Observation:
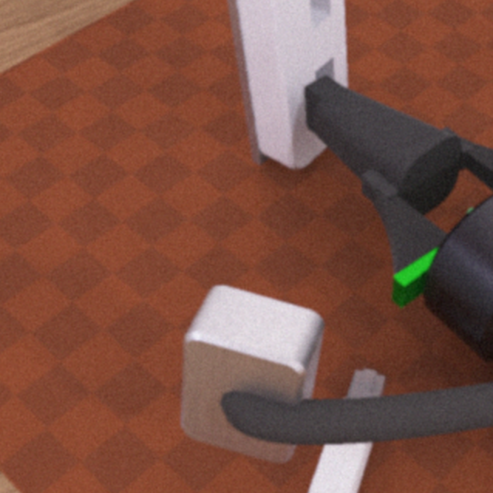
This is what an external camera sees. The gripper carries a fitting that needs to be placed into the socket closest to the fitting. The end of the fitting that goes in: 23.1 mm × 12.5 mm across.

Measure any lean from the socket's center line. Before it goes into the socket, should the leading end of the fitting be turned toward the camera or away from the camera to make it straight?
toward
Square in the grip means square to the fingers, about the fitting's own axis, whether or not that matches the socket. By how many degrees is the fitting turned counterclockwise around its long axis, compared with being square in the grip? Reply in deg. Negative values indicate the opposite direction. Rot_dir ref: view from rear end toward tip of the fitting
0
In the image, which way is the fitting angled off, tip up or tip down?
Tip up
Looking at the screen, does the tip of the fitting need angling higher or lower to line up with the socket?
Lower
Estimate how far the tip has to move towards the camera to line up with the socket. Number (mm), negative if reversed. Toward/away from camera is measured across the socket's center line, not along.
-6
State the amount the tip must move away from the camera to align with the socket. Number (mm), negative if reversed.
6
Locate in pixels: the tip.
(315, 101)
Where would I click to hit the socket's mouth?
(325, 84)
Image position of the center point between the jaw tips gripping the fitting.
(404, 158)
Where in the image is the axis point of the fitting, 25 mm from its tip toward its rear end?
(354, 127)
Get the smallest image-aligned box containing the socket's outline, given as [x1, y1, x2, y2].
[315, 56, 335, 112]
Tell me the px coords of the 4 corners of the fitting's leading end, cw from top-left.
(304, 86), (324, 75), (326, 114), (306, 126)
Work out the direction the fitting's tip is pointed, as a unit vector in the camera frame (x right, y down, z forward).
[-0.71, -0.54, 0.45]
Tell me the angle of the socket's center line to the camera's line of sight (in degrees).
61
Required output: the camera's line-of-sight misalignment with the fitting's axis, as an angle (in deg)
53
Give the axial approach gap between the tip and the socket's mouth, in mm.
2
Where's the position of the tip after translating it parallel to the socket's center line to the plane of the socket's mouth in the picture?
(311, 99)
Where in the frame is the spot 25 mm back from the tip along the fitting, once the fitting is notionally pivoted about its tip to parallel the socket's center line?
(361, 123)
